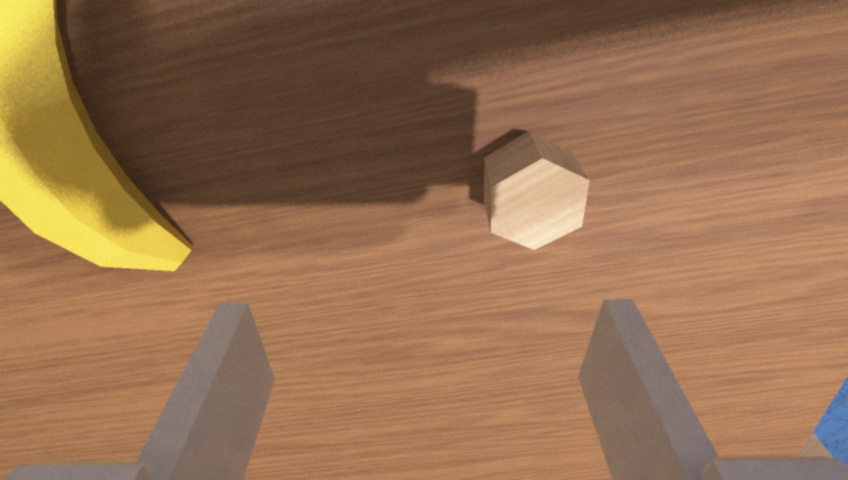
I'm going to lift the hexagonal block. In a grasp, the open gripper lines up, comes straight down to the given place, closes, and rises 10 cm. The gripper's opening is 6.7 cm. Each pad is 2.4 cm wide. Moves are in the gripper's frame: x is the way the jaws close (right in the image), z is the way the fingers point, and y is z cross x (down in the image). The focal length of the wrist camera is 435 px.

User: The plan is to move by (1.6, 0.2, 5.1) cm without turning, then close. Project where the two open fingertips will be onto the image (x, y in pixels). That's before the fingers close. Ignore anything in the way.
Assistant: (366, 212) and (587, 210)

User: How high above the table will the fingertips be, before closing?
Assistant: 3.4 cm

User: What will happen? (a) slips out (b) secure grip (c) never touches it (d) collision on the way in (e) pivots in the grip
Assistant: c

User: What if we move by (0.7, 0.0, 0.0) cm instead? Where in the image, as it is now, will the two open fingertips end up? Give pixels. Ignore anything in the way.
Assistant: (295, 340) and (620, 338)
